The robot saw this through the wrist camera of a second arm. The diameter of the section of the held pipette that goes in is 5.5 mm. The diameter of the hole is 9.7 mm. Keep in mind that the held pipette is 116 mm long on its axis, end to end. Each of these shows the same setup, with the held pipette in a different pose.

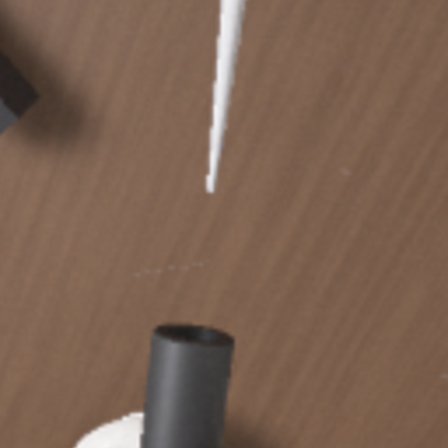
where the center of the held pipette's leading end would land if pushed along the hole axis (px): (193, 333)
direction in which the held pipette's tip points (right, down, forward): [-0.11, 0.95, 0.28]

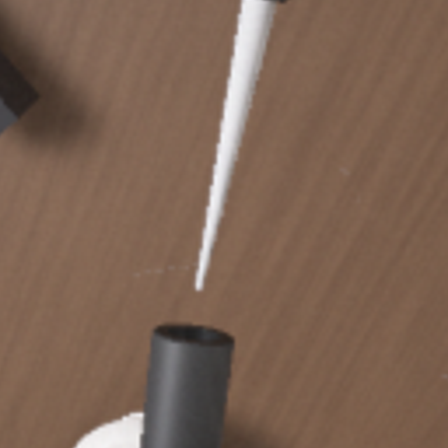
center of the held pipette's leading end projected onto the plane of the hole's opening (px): (193, 330)
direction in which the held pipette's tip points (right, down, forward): [-0.19, 0.90, 0.39]
